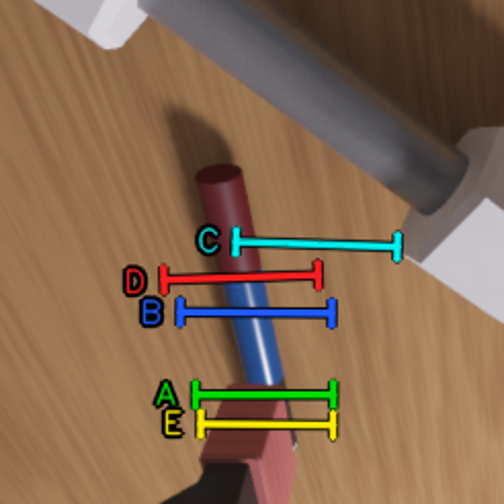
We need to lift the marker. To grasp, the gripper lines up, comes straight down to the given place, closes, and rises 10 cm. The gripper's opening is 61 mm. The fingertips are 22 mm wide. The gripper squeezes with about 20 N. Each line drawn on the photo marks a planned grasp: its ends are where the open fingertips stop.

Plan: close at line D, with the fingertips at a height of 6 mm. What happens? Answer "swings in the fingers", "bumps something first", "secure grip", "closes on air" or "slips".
secure grip
